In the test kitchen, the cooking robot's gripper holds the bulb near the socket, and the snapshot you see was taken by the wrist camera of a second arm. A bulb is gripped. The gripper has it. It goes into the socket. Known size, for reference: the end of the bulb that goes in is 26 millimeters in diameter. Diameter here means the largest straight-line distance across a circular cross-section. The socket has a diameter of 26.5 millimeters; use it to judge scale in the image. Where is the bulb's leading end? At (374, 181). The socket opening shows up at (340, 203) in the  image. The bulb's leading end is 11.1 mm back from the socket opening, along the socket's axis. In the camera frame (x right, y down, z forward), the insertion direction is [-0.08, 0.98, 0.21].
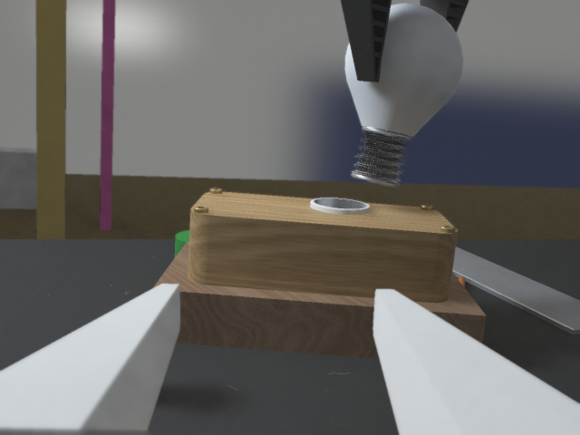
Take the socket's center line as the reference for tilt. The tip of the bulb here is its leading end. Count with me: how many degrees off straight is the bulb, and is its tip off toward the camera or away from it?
5 degrees, toward the camera.
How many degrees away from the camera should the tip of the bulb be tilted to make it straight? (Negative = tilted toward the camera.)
5°
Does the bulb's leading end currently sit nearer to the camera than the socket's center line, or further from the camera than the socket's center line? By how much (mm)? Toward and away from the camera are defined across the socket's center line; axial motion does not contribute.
Can't tell exactly from this view: somewhere between 1.0 mm nearer and 11.0 mm further. I'd look again from closer, or from another side.
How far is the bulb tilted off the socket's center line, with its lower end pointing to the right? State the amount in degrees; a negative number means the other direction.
-8
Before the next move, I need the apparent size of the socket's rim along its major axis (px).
53
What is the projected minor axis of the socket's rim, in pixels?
10
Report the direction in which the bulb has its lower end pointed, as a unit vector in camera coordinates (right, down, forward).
[-0.22, 0.97, 0.13]
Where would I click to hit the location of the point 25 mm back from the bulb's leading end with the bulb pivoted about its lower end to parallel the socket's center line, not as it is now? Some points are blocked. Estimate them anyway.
(380, 132)
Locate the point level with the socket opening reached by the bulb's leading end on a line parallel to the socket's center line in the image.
(372, 203)
